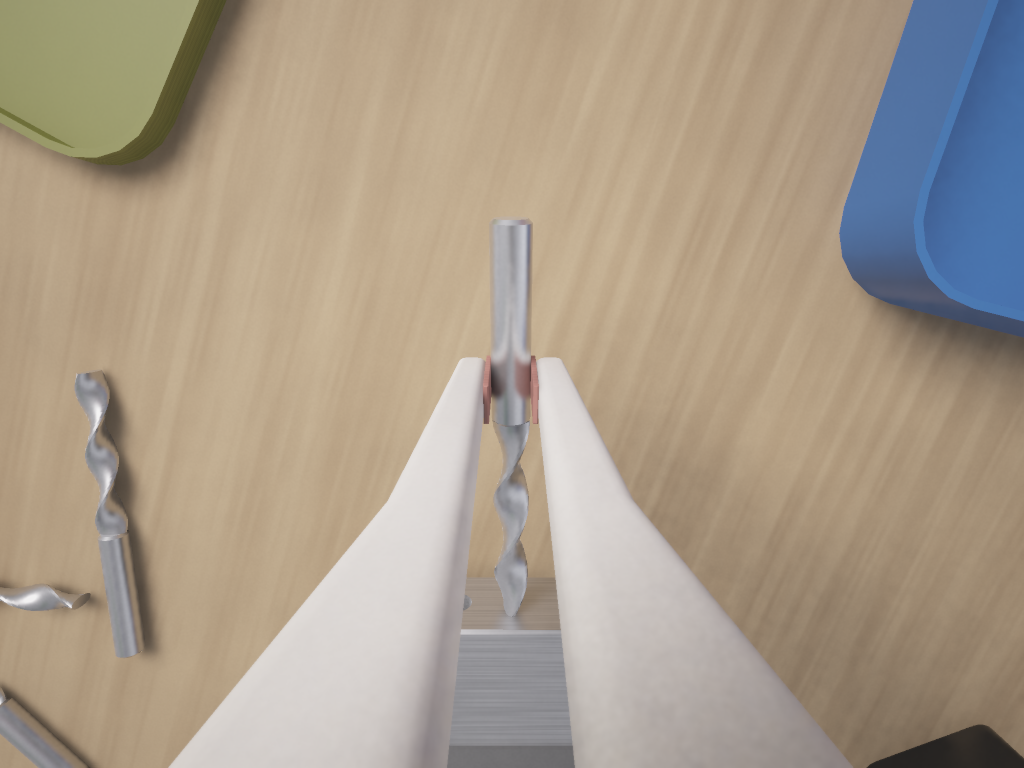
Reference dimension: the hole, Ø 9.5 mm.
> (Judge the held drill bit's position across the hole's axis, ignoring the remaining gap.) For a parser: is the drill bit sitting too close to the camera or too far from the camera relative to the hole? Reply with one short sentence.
It is too close to the camera.

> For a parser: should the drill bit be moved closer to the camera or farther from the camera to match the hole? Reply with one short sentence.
It should be moved farther from the camera.

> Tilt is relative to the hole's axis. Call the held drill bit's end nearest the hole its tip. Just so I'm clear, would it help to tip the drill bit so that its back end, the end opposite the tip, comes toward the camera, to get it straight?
No

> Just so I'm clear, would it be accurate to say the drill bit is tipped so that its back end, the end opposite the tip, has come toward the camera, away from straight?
Yes

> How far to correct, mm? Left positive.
15.6 mm
